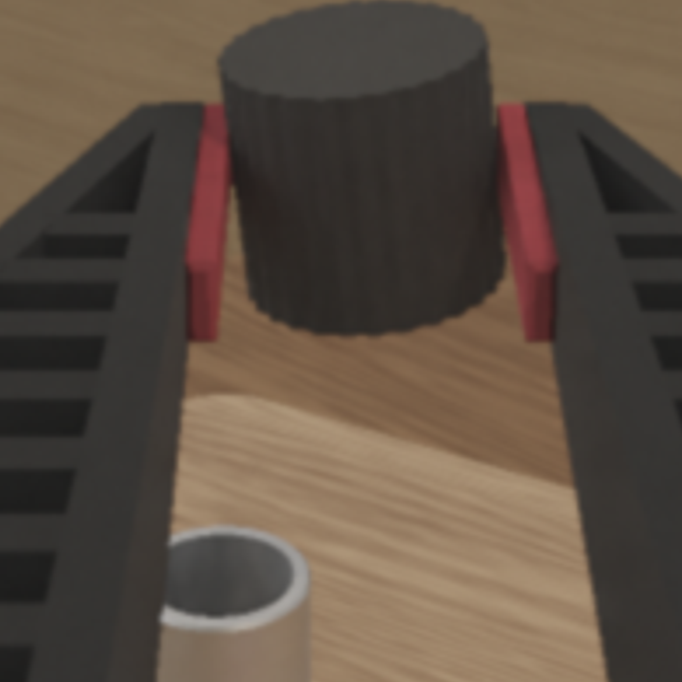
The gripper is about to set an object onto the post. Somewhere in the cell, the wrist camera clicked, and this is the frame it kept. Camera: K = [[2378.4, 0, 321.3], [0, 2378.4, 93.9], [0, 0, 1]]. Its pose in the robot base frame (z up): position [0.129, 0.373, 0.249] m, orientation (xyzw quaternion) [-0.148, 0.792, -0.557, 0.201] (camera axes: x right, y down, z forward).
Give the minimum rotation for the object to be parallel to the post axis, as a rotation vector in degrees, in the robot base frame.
[2, -5, 0]
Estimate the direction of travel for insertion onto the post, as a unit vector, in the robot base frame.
[0.17, 0.00, -0.99]
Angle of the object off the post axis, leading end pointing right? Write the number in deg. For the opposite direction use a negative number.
+6
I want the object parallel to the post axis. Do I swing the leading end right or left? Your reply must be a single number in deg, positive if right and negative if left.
-6
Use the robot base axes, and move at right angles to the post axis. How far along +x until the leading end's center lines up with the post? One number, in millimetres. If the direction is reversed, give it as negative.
+9.2
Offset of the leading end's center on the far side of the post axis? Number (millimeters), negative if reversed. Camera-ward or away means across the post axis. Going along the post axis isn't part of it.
+3.0
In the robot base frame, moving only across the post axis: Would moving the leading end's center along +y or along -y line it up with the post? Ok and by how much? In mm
+y, 8.3 mm
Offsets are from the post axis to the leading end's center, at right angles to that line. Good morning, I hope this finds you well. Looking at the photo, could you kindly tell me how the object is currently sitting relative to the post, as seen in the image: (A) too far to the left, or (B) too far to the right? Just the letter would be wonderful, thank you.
B
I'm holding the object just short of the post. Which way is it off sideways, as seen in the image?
Right.
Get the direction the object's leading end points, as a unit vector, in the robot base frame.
[0.08, -0.04, -1.00]
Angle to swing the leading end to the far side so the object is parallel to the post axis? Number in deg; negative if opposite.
0
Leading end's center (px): [376, 275]
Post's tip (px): [219, 574]
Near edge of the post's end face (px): [217, 628]
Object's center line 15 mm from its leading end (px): [357, 91]
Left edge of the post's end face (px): [128, 575]
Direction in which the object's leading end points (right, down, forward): [0.10, 0.92, 0.37]
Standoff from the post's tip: 24.4 mm
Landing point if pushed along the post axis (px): [374, 552]
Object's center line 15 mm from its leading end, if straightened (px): [378, 91]
